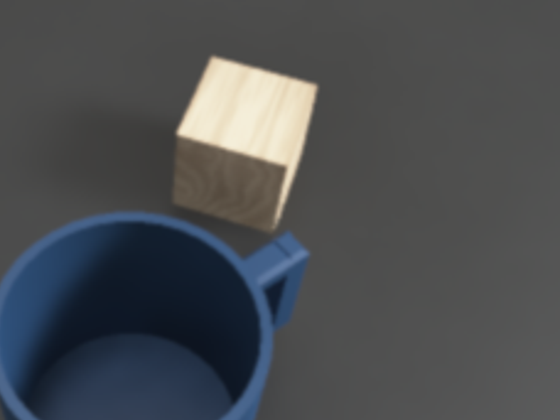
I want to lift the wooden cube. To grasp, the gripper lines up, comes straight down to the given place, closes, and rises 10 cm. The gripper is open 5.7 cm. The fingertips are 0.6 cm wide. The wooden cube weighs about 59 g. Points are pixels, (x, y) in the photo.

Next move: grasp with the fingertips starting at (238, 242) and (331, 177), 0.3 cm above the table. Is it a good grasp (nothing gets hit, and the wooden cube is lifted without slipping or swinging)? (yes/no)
no
